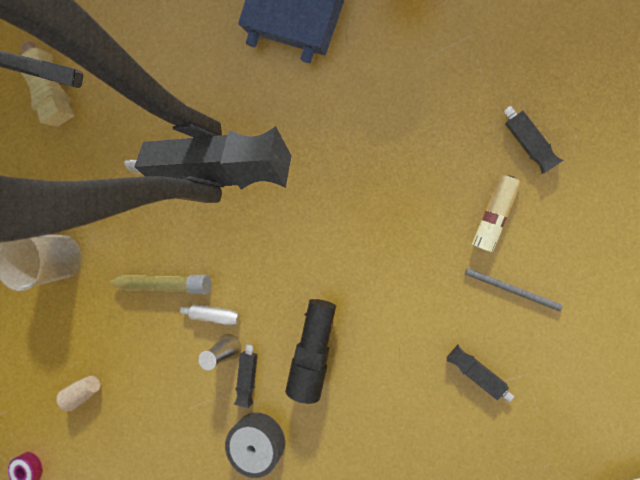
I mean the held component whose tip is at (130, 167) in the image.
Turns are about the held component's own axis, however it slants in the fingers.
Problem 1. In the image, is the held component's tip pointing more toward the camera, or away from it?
away
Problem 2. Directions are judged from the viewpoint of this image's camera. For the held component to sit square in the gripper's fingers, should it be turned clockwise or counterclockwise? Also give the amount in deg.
counterclockwise, 25°
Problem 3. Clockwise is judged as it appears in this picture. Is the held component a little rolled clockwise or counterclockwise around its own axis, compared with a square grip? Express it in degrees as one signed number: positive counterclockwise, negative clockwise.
-25
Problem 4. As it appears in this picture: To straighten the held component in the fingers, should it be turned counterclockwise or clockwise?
counterclockwise
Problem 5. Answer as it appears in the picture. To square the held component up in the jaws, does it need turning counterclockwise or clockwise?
counterclockwise
